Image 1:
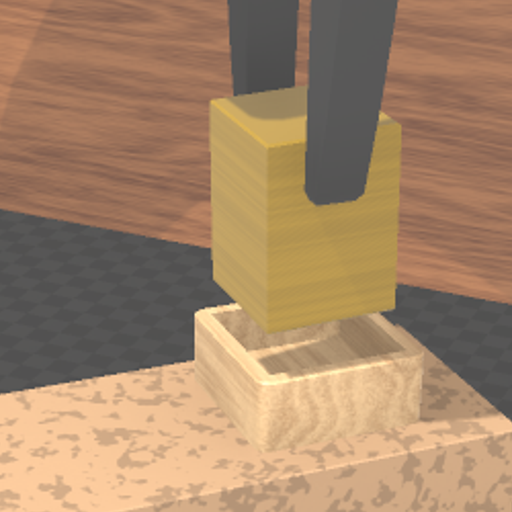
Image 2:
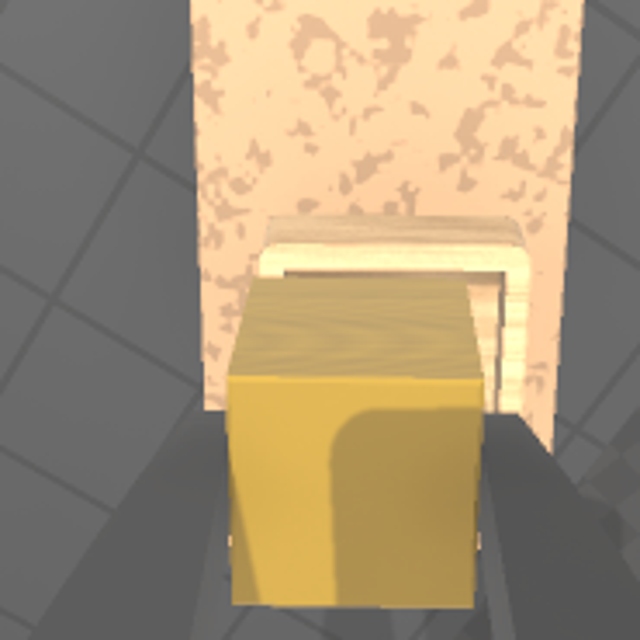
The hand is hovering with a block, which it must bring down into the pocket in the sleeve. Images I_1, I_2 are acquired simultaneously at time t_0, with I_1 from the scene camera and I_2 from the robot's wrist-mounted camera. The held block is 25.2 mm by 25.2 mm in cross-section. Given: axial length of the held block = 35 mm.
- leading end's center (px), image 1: (302, 295)
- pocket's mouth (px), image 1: (307, 331)
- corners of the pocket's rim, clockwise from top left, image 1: (211, 313), (341, 292), (406, 350), (269, 375)
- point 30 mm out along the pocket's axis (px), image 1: (312, 182)
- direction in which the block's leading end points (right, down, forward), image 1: [0.01, 0.87, 0.49]
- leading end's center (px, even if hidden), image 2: (358, 378)
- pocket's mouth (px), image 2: (392, 374)
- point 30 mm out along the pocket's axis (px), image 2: (397, 474)
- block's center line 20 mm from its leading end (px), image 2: (355, 440)
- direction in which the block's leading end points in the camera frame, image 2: [0.03, -0.41, 0.91]
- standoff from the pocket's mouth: 1.00 cm
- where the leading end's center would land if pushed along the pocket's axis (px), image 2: (358, 349)
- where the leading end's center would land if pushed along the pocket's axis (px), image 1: (300, 344)
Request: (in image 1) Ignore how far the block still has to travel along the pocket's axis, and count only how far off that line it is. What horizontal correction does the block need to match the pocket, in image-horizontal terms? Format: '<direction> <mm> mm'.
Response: right 1.1 mm
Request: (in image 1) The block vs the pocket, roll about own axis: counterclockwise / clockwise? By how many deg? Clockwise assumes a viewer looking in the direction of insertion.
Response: 0°
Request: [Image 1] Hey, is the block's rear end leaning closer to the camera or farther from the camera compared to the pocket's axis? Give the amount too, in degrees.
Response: 1° closer
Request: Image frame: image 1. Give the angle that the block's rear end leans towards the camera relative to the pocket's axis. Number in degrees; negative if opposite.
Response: 1
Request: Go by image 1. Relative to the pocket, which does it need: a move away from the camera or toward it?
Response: away
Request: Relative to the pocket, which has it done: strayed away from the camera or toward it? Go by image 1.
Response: toward
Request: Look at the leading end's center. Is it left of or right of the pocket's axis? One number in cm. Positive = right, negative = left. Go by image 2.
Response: -0.44
